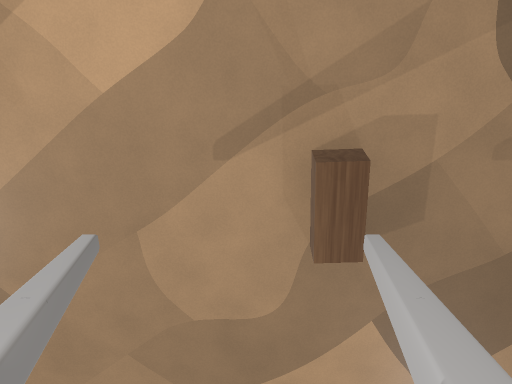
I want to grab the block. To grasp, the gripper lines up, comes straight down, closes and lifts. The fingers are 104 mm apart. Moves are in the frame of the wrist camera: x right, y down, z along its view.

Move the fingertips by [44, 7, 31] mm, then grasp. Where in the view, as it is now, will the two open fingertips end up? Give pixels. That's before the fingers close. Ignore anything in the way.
[217, 249] and [442, 249]

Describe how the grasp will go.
It's held firmly, and lifts cleanly.
